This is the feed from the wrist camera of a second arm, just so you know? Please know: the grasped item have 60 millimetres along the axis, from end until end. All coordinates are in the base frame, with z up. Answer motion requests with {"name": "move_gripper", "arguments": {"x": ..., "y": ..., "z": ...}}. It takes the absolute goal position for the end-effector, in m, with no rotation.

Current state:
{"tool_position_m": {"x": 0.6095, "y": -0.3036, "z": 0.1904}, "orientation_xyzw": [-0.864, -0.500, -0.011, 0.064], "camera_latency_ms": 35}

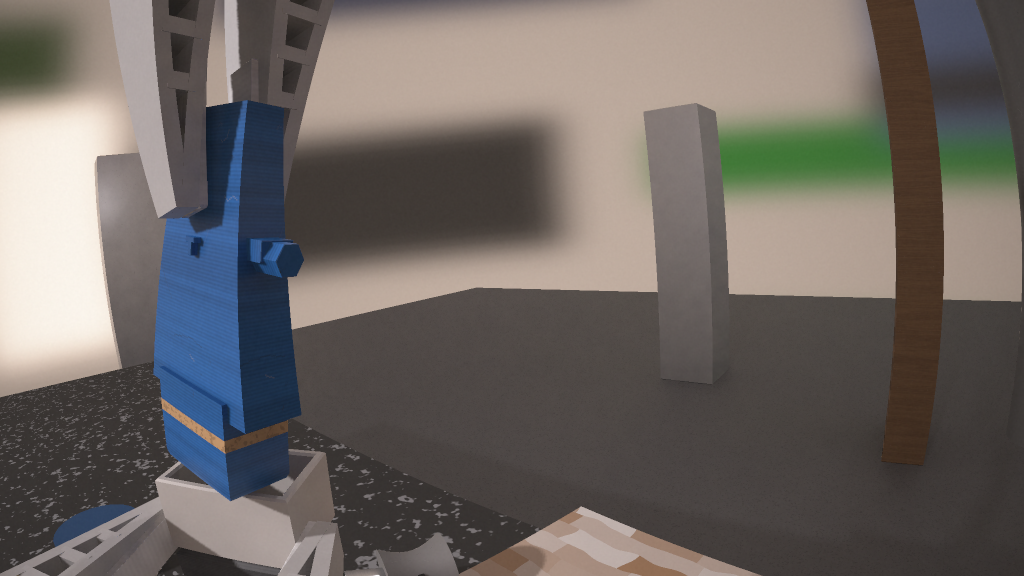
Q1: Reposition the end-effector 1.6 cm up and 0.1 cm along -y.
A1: {"name": "move_gripper", "arguments": {"x": 0.6095, "y": -0.3046, "z": 0.2064}}
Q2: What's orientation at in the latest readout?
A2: [-0.864, -0.500, -0.011, 0.064]
